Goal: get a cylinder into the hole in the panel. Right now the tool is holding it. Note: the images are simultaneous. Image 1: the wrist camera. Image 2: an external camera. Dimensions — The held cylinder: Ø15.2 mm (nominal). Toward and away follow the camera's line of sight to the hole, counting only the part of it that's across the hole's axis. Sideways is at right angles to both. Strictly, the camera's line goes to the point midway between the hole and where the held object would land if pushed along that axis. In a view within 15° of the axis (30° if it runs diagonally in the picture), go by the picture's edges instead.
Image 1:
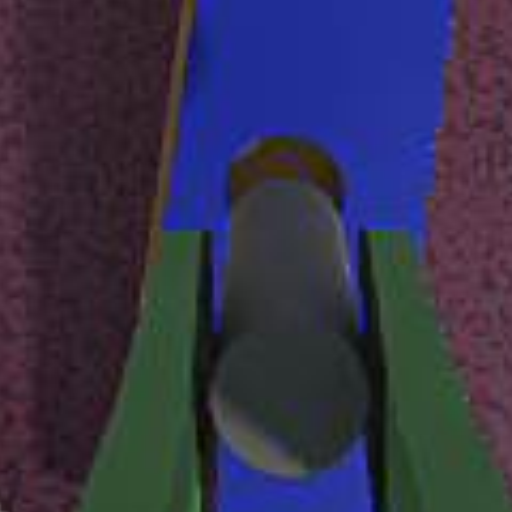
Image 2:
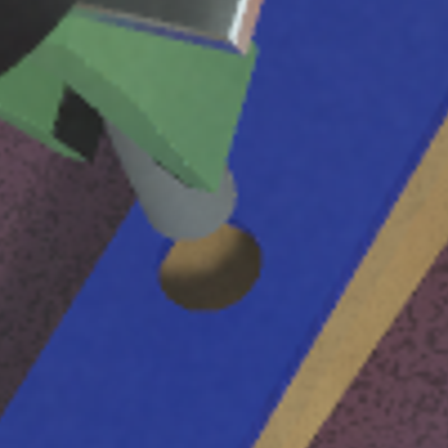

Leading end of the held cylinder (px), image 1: (284, 236)
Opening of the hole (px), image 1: (283, 193)
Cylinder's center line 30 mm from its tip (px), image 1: (288, 356)
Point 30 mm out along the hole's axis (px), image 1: (286, 280)
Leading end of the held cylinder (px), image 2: (189, 197)
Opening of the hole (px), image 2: (208, 263)
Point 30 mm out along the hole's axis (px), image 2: (175, 178)
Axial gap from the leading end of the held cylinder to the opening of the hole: 20.5 mm
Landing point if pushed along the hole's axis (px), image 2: (211, 254)
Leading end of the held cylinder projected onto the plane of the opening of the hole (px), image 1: (283, 182)
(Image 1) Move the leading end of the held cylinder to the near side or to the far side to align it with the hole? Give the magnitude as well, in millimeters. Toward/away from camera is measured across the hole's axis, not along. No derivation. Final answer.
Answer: Far side, 1.7 mm
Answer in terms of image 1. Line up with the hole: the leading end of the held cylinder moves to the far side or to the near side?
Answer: Far side
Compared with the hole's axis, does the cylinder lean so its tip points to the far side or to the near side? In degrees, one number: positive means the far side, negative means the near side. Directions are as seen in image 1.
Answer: -1
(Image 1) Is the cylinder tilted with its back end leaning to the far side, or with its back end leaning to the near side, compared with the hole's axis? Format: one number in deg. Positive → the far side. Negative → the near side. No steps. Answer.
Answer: 1
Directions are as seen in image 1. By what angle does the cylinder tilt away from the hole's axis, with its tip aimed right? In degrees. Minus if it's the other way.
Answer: 0
